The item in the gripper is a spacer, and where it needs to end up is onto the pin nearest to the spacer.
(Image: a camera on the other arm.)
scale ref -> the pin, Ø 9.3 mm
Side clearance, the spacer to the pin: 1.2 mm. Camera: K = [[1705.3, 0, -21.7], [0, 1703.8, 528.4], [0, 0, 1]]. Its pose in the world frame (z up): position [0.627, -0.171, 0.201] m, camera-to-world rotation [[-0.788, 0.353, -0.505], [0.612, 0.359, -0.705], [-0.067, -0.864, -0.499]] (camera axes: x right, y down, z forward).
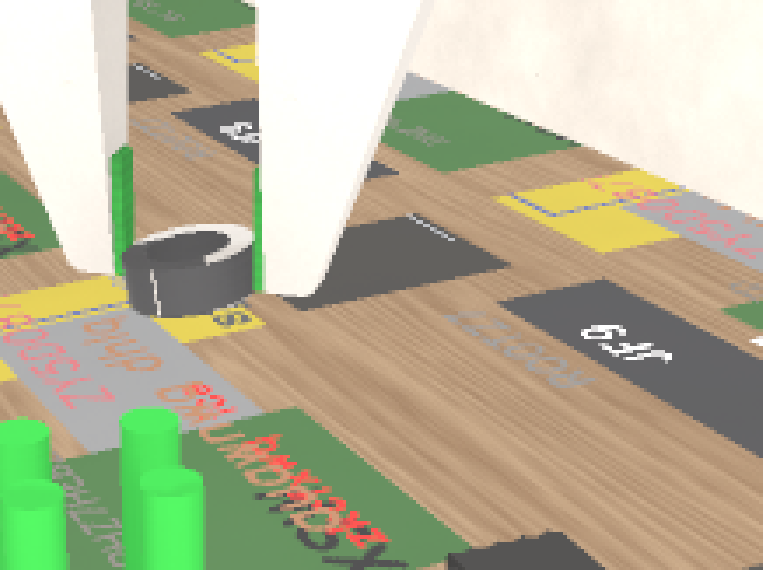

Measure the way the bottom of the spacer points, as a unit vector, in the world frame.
[-0.07, 0.13, -0.99]

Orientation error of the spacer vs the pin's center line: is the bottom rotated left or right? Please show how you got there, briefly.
Bottom at [194, 293]
10 mm back along its center line: [183, 223]
If it were straight, that would be at [194, 224]
The difference has a component of 10.5 px left
At about 7.52 px/mm, that's 10.5 / 7.52 = 1.4 mm
Its tail end leans asin(1.4 / 10) = 8° that way, so its bottom points right
Final answer: Right

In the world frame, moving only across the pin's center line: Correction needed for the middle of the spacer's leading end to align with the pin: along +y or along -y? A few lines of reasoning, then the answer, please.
Move right ≈ -3.5 mm, along [-0.73, 0.69, 0.00]
Move to the far side ≈ -0.6 mm, along [-0.69, -0.73, 0.00]
y: -3.5 × 0.69 + -0.6 × -0.73 = -2.0 mm
Final answer: -y

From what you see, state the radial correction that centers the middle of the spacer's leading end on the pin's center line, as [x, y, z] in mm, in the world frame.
[2.9, -2.0, 0.0]

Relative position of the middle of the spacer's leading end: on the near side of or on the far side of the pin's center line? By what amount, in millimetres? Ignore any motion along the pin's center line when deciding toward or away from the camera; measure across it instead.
0.6 mm to the far side

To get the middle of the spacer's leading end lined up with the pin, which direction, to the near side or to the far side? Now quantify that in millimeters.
0.6 mm to the near side

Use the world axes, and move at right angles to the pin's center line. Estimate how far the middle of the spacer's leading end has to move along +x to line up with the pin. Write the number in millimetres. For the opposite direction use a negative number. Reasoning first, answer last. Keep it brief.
Move right ≈ -3.5 mm, along [-0.73, 0.69, 0.00]
Move to the far side ≈ -0.6 mm, along [-0.69, -0.73, 0.00]
x: -3.5 × -0.73 + -0.6 × -0.69 = 3.0 mm
Final answer: 3.0

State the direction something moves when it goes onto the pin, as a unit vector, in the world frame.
[0.00, 0.00, -1.00]

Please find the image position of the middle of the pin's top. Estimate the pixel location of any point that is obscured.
[171, 481]

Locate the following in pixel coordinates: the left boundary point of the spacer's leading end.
[129, 303]

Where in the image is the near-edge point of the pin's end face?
[171, 497]

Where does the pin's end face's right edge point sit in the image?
[203, 481]

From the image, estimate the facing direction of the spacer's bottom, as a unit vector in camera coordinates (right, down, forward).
[0.20, 0.88, 0.44]

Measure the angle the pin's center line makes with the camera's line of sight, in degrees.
61

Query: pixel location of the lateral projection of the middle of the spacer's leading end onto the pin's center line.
[169, 295]

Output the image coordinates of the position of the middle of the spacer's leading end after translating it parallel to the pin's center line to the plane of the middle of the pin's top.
[195, 479]
